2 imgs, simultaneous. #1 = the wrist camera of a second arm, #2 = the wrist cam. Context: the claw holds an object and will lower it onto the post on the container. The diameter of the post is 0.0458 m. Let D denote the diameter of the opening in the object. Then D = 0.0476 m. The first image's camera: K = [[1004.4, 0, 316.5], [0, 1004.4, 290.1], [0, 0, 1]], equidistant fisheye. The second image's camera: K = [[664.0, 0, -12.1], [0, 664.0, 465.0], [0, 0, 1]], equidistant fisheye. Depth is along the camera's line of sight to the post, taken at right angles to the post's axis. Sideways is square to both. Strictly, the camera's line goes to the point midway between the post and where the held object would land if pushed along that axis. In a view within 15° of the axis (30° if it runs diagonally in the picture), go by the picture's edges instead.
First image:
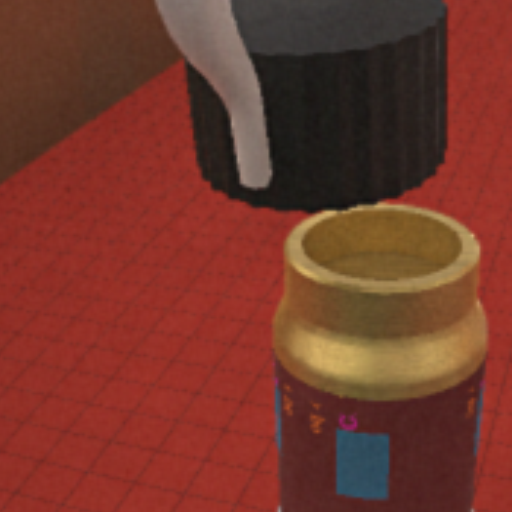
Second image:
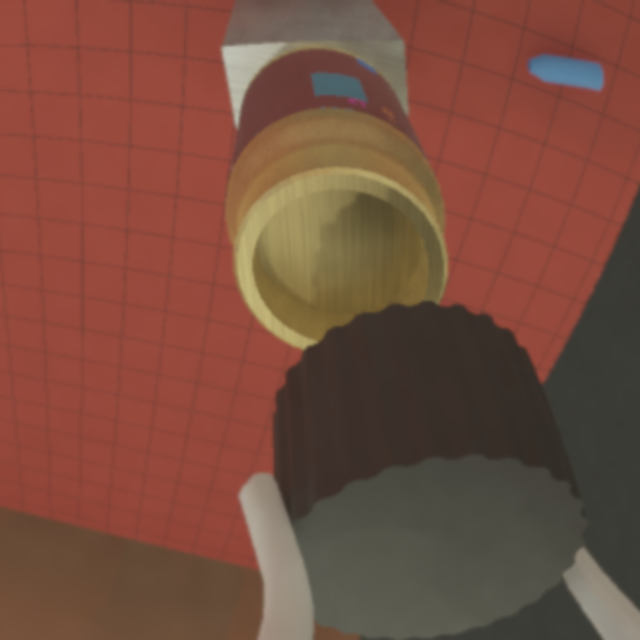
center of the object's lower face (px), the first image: (321, 150)
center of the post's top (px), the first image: (382, 242)
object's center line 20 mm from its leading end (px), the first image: (316, 62)
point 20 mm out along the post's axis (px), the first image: (383, 162)
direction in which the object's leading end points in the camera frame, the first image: [0.06, 0.82, 0.56]
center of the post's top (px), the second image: (341, 272)
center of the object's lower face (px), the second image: (407, 416)
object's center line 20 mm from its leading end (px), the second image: (424, 504)
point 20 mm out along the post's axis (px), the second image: (345, 331)
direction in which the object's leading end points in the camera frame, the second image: [0.26, -0.77, 0.59]
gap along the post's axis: 0.0275 m
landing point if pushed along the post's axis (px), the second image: (396, 327)
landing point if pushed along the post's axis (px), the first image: (322, 266)
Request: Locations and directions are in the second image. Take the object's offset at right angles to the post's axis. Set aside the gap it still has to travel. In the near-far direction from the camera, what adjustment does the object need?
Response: Move it nearer the camera.
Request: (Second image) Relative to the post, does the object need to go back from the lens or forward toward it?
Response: Forward toward the lens, 14.9 mm.
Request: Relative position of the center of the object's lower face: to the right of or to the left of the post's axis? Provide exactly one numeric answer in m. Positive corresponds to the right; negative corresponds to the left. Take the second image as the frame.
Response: 0.0106
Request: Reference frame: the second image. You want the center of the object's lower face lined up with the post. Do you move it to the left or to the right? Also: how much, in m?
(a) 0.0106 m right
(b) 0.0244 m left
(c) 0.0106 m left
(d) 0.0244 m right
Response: c
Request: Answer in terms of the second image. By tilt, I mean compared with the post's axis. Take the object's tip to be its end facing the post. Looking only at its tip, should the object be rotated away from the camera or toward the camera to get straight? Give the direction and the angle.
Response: Away from the camera, 3°
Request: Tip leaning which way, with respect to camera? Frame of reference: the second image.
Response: Toward the camera.
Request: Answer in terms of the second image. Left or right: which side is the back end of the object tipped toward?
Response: Right
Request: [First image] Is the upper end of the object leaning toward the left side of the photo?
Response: Yes
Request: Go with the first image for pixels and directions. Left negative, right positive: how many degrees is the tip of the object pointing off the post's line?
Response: 2°
